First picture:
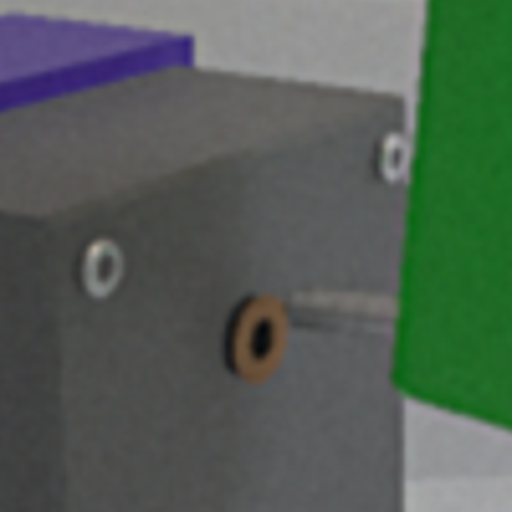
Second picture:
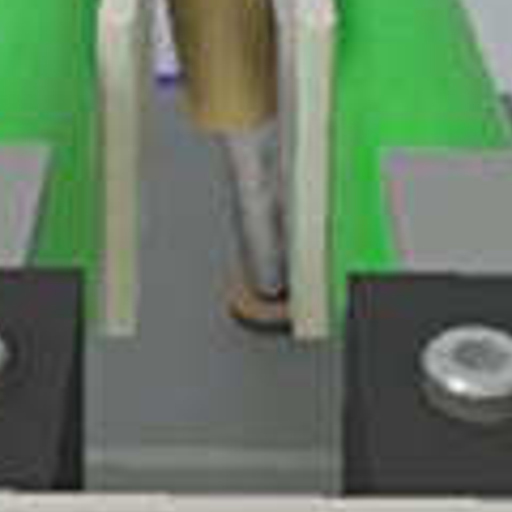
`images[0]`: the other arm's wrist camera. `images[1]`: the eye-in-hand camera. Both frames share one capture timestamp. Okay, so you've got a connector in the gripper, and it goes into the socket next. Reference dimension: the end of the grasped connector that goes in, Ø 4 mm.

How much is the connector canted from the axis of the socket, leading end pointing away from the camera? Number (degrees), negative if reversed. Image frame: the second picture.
1

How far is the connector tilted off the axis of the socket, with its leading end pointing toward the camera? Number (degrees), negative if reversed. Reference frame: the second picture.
-1
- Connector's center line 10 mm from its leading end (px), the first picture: (388,317)
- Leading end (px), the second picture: (268,286)
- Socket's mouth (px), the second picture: (273,288)
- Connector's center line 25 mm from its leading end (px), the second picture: (224,26)
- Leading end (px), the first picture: (290,306)
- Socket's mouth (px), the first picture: (261,339)
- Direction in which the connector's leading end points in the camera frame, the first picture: [-0.93, -0.10, 0.35]
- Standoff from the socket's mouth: 3.0 mm

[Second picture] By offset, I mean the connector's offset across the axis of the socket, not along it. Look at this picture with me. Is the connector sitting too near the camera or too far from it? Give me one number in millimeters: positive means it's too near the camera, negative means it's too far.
+3.7 mm

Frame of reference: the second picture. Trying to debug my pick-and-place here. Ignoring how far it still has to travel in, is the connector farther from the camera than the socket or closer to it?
Closer
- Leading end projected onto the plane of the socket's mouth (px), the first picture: (264,300)
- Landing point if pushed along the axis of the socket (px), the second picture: (268,316)

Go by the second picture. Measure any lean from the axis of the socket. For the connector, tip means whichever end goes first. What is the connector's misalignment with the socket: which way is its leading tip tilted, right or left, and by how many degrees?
Right, 9 degrees

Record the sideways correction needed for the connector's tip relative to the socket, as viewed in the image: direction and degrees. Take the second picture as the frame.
Left, 9°

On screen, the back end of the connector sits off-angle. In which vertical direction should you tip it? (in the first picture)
Down

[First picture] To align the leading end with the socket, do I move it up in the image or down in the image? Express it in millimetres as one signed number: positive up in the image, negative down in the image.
-3.7

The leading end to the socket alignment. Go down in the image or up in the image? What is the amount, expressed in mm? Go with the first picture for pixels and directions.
Down, 3.7 mm
